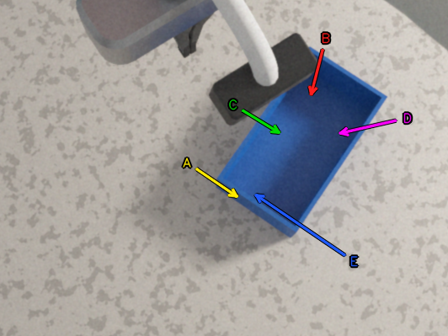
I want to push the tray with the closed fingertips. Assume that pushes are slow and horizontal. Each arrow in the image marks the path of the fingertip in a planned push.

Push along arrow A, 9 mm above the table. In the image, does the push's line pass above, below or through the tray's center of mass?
Below it

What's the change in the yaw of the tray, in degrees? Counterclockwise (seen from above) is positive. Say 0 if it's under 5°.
15
